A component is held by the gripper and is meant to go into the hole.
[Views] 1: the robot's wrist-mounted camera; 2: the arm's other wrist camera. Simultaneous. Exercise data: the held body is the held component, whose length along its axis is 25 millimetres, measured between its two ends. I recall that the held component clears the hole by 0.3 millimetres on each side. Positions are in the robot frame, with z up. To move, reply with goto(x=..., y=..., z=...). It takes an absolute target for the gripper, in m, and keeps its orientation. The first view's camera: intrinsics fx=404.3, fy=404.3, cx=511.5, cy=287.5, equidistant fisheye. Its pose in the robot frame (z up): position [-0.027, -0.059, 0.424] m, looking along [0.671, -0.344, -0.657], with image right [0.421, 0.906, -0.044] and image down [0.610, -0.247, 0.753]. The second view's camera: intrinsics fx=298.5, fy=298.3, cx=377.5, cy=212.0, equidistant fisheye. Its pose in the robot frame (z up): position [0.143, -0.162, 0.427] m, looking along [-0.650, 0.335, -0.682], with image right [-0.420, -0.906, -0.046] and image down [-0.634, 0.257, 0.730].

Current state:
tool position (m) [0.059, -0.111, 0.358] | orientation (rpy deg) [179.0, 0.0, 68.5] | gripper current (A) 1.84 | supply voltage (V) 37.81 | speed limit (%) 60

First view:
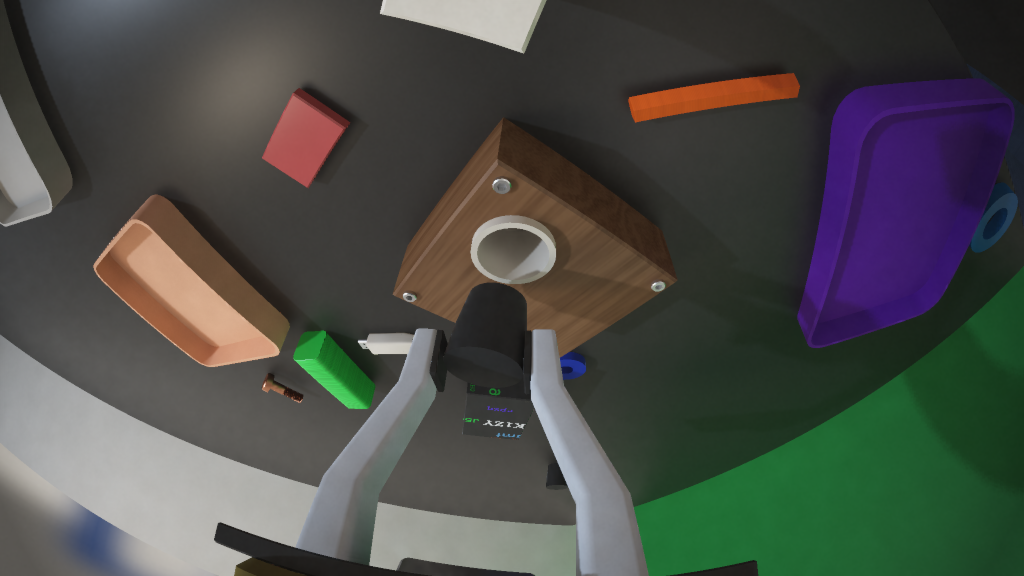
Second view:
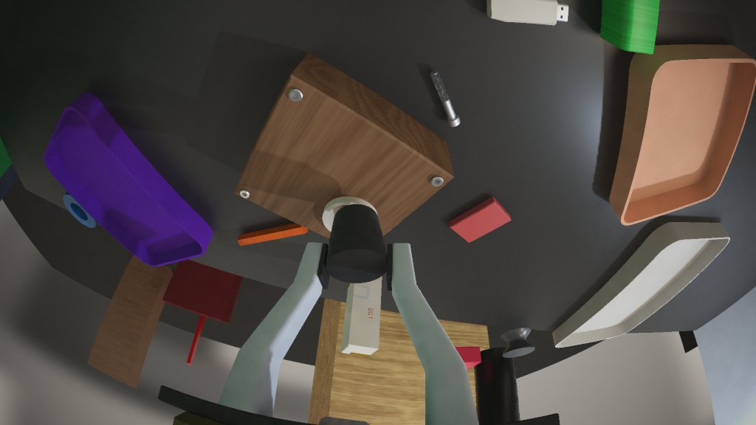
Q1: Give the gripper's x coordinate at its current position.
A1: 0.059 m

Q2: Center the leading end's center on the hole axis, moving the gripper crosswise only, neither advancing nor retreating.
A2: goto(x=0.050, y=-0.102, z=0.358)

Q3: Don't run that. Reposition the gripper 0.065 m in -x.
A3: goto(x=-0.006, y=-0.111, z=0.358)
